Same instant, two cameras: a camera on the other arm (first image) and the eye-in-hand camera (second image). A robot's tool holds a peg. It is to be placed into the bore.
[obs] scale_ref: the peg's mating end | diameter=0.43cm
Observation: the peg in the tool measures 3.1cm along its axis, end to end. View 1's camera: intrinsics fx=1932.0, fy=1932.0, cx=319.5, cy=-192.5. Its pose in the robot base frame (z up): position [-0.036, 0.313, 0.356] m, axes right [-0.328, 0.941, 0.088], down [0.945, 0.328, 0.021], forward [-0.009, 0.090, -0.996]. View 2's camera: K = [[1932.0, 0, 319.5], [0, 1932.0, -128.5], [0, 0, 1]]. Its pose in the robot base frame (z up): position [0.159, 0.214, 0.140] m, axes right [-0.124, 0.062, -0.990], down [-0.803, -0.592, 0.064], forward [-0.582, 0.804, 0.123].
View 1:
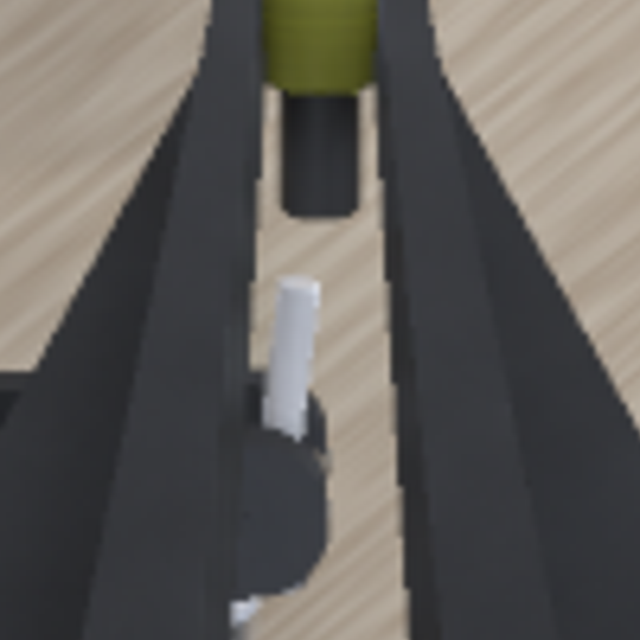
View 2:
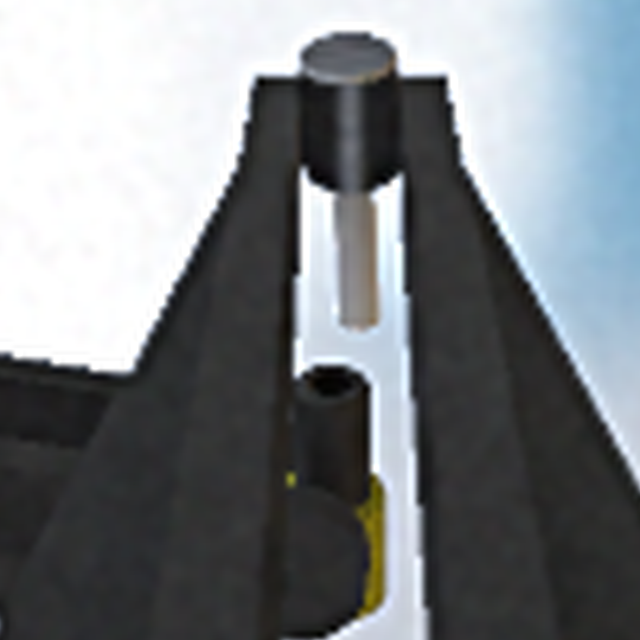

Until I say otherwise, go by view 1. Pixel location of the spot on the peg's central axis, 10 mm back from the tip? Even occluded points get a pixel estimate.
(288, 377)

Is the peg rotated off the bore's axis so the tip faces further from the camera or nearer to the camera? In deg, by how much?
Further, 1.3°

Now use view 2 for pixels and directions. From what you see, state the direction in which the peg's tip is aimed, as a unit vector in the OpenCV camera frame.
[0.05, 0.92, 0.40]

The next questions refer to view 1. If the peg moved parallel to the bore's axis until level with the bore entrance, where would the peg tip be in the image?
(299, 201)

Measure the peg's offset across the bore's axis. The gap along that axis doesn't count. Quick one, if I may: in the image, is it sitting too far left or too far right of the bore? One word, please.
left

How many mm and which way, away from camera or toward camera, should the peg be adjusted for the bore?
3.0 mm toward the camera.

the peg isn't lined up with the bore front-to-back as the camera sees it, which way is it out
back, away from the camera

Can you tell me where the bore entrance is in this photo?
(319, 210)

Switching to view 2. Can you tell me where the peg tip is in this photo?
(359, 320)

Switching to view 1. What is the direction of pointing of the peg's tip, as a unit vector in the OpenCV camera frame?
[0.12, -0.99, -0.07]

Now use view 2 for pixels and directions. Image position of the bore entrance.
(330, 382)

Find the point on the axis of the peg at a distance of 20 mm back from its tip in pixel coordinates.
(351, 150)

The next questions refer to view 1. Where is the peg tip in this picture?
(299, 281)

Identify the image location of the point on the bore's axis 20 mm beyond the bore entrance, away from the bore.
(319, 405)

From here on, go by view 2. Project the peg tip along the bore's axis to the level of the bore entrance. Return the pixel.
(360, 392)
